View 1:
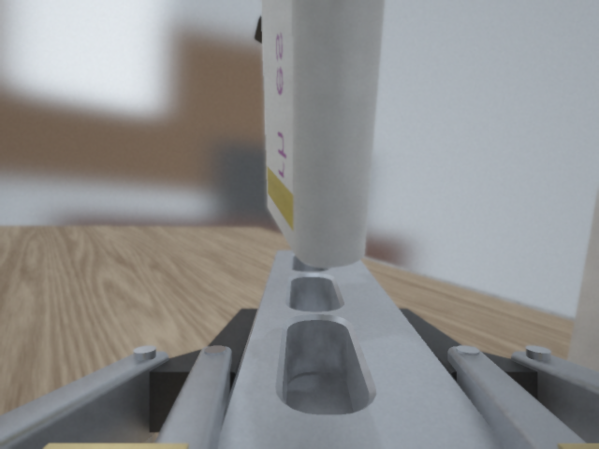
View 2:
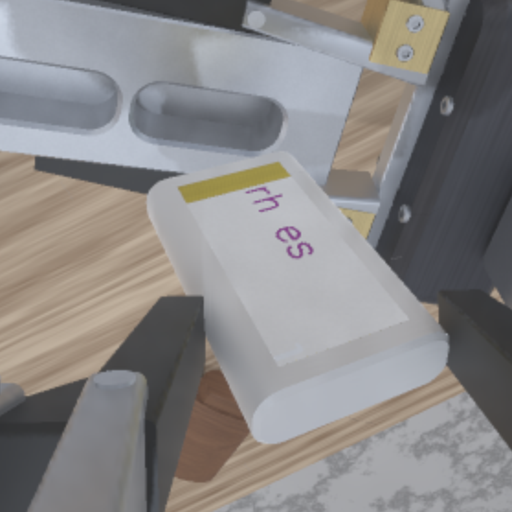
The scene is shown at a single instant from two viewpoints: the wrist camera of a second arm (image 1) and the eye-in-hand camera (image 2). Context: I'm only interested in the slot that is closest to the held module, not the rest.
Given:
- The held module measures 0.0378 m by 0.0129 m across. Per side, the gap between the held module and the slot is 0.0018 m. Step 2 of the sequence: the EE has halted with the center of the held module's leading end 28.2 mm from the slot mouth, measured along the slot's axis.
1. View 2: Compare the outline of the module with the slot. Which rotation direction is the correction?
Clockwise

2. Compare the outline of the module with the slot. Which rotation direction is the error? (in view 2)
Counterclockwise

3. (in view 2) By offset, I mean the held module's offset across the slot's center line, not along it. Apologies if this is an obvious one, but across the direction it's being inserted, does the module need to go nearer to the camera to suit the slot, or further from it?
nearer

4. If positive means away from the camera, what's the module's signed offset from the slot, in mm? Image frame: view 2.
+3 mm

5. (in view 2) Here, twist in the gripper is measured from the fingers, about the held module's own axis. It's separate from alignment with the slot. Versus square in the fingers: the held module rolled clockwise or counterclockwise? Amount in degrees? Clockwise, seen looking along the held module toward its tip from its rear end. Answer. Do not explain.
clockwise, 1°

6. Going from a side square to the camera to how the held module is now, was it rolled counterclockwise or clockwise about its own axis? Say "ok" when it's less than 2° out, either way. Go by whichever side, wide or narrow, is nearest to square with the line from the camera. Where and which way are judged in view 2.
clockwise

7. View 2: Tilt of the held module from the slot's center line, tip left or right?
left

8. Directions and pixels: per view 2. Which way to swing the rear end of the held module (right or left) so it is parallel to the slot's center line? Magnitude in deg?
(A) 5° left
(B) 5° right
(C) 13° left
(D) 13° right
C

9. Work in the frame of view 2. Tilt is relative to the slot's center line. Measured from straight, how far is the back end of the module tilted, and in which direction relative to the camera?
6°, away from the camera

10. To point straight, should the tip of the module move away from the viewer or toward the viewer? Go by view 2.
away
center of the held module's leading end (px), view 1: [308, 228]
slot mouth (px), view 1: [321, 350]
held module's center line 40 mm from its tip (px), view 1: [310, 17]
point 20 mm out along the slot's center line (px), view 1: [321, 265]
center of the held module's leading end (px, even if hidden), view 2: [222, 185]
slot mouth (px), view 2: [210, 120]
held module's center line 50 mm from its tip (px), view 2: [320, 333]
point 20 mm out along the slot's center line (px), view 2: [218, 156]
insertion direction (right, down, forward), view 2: [-0.17, -0.47, 0.87]
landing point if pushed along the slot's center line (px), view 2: [210, 130]
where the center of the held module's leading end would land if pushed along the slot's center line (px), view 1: [307, 352]

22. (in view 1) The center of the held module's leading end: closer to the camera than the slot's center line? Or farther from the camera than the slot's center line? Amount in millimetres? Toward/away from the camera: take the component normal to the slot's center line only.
closer, 1 mm

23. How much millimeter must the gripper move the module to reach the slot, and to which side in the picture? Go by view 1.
3 mm to the right
